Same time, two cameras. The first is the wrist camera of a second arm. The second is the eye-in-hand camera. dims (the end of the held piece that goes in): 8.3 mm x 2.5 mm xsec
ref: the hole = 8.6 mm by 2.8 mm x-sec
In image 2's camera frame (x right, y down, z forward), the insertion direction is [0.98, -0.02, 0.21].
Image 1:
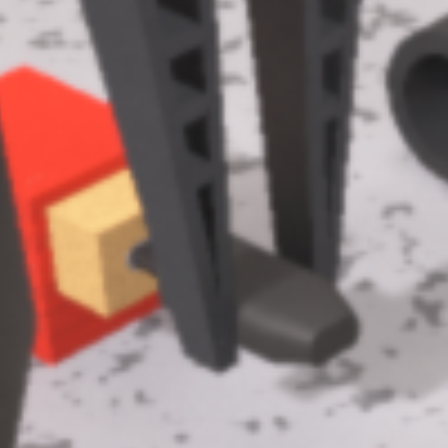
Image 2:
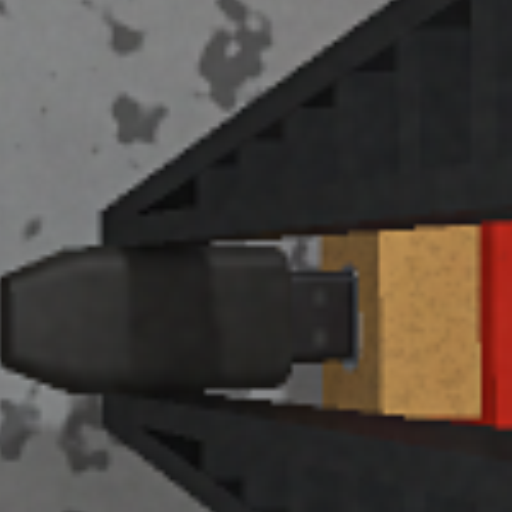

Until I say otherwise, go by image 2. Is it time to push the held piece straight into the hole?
Yes. It's lined up and straight, so guide it straight in.
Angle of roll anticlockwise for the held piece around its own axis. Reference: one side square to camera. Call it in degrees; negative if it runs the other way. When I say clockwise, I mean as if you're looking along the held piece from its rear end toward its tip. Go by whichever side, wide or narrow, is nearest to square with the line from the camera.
-1
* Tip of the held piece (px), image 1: (156, 248)
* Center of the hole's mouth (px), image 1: (156, 247)
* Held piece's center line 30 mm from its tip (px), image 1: (322, 333)
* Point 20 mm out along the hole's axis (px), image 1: (264, 302)
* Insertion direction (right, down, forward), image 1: [-0.74, -0.36, 0.57]
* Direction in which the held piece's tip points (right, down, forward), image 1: [-0.74, -0.36, 0.57]
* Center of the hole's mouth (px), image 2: (349, 317)
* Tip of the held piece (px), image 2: (347, 316)
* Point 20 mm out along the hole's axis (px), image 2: (140, 321)
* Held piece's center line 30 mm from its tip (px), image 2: (29, 321)
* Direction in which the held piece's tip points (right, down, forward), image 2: [0.98, -0.02, 0.21]
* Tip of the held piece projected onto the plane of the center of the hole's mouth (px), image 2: (349, 316)
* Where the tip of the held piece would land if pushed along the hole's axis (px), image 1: (155, 248)
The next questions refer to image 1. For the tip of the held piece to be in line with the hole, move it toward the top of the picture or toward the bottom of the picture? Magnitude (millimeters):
Up, 0.2 mm
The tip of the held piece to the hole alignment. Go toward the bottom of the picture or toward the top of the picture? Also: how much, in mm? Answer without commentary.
Up, 0.2 mm
